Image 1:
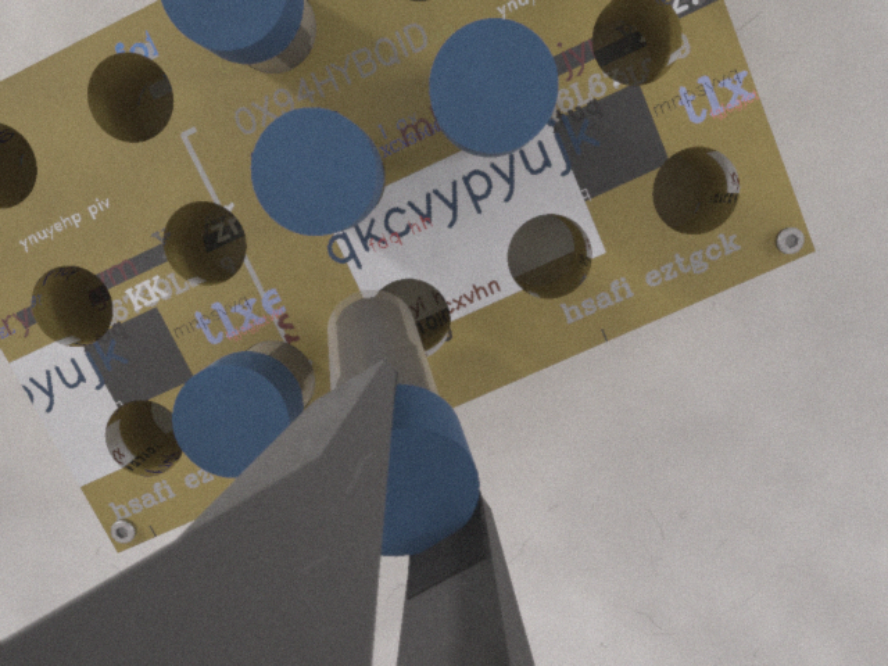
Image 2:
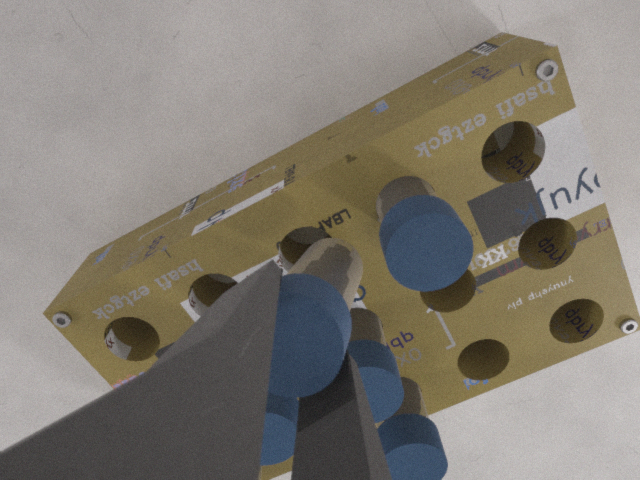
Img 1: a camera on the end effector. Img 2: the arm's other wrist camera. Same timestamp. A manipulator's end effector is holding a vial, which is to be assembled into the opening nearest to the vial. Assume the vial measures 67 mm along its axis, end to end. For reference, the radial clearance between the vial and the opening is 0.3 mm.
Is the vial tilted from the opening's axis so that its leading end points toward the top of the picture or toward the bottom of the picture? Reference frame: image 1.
up
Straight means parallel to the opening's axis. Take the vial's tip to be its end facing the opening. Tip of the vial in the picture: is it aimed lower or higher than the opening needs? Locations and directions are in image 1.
higher
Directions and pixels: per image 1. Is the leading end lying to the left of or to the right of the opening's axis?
left
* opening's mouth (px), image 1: (409, 319)
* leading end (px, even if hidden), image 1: (371, 328)
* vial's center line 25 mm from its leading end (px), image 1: (380, 376)
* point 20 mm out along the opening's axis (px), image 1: (403, 333)
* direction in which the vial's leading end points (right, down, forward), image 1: [-0.17, -0.41, 0.89]
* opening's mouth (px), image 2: (307, 253)
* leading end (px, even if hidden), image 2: (332, 267)
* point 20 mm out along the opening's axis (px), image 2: (308, 281)
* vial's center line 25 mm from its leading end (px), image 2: (320, 288)
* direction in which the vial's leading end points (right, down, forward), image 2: [0.18, -0.22, 0.96]
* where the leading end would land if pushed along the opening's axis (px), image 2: (331, 251)
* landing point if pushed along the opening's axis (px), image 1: (376, 320)
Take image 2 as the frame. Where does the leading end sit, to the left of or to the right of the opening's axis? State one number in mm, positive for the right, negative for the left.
8.6
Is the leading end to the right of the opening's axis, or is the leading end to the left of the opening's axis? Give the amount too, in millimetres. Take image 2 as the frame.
8.6 mm right
